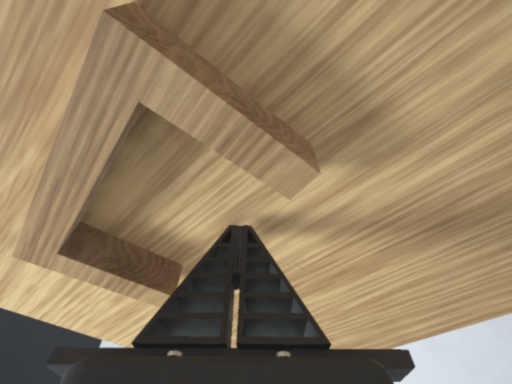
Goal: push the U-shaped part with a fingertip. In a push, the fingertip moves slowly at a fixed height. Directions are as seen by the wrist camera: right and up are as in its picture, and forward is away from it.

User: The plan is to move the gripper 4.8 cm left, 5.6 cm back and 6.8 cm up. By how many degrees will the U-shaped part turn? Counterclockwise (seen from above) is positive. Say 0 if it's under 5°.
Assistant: 22

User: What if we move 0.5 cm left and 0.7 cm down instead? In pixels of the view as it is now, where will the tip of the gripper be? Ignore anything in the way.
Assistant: [231, 246]
